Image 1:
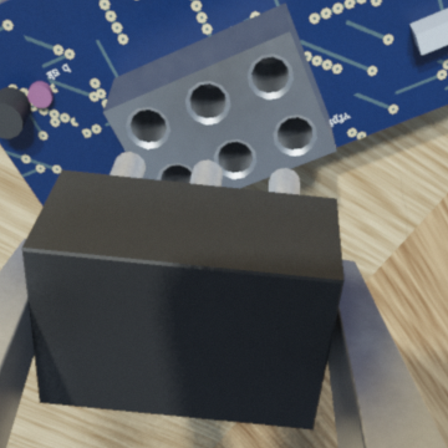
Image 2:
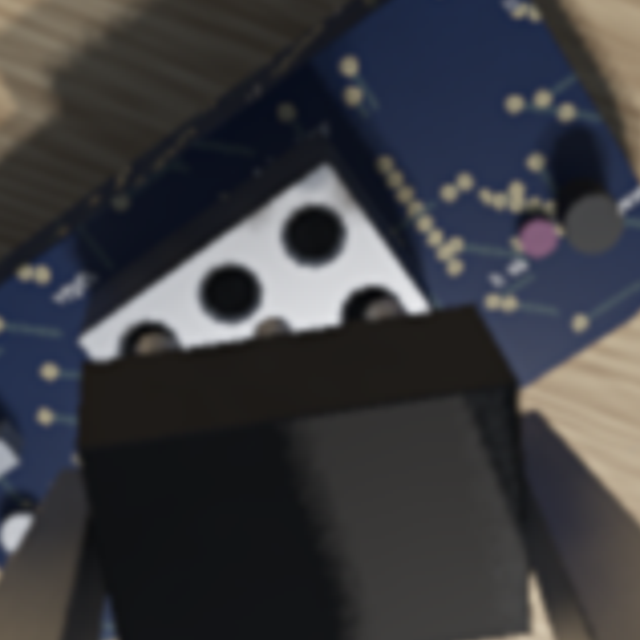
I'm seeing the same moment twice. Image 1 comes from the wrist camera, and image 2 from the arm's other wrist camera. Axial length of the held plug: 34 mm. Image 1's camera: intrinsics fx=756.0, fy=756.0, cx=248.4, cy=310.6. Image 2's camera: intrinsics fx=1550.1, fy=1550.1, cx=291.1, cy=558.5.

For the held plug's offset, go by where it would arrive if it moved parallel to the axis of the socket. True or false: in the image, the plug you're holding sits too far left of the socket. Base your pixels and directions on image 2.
False
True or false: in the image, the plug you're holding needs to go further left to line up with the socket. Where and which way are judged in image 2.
True
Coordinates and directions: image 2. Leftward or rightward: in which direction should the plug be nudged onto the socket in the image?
Leftward
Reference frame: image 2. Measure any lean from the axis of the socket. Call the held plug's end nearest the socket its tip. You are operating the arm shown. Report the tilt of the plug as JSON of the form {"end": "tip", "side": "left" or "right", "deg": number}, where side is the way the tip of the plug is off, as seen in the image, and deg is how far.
{"end": "tip", "side": "left", "deg": 3}
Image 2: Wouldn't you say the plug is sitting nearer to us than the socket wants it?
Yes
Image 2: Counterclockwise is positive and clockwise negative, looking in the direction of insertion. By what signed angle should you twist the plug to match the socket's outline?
+28°
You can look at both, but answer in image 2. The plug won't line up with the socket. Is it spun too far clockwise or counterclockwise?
It's spun 28° too far clockwise.
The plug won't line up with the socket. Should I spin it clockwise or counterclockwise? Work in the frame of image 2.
Spin it 28° counterclockwise.
